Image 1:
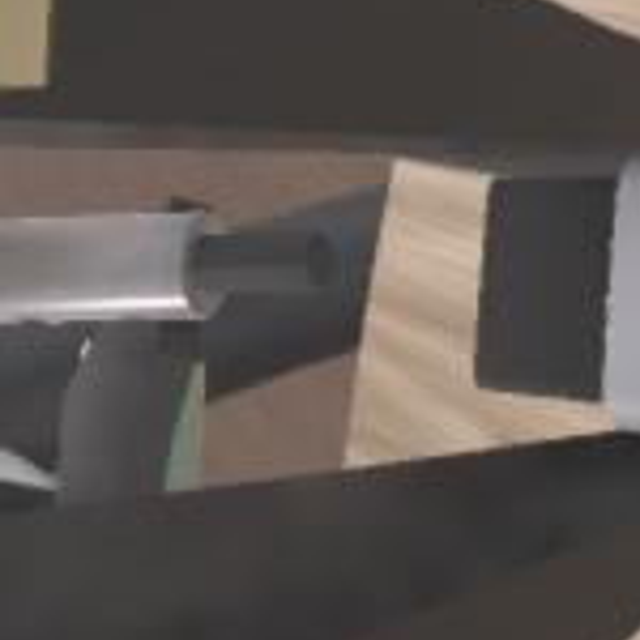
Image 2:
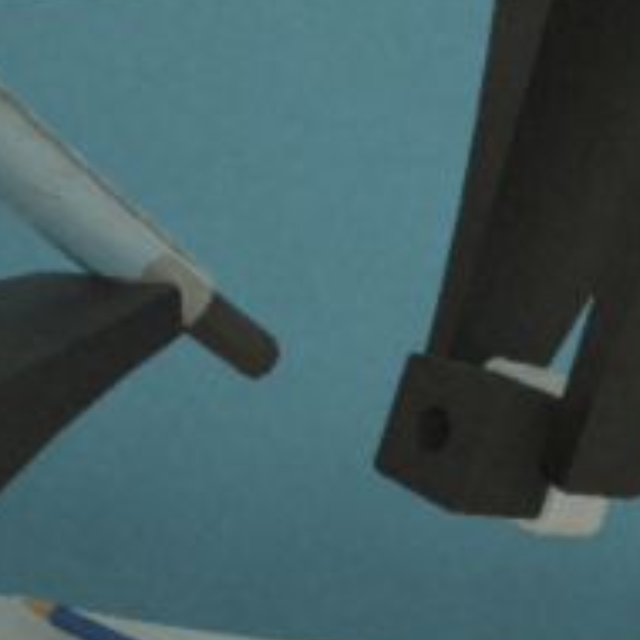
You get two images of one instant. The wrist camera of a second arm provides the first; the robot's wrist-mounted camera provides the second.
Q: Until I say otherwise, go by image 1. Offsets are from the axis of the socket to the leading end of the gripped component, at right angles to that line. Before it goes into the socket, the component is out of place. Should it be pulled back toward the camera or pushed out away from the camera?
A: Pushed out
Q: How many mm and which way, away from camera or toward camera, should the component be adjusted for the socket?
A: 3.7 mm away from the camera.
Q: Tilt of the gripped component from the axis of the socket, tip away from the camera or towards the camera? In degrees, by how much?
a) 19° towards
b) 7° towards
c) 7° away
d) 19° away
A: d
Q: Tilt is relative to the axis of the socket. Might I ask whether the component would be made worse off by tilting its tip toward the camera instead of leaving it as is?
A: No
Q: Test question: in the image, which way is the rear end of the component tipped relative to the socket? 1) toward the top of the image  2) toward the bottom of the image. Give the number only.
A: 2
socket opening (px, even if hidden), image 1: (550,291)
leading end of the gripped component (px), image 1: (320,260)
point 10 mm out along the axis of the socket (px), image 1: (463,286)
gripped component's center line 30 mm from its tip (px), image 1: (69,268)
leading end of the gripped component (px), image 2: (260,358)
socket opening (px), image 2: (431,430)
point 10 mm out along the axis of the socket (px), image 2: (365,418)
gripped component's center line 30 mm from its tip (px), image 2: (50,189)
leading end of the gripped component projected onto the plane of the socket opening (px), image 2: (435,396)
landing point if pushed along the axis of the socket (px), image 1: (516,271)
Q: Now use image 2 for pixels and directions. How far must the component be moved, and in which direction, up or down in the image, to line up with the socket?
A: 3.9 mm down
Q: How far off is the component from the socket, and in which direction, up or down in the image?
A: 3.9 mm up
